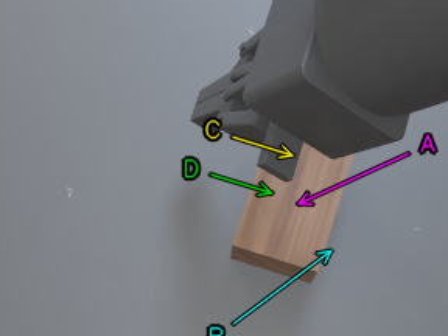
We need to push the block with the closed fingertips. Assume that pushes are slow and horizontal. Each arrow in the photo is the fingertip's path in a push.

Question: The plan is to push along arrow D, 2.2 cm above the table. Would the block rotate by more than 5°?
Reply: No
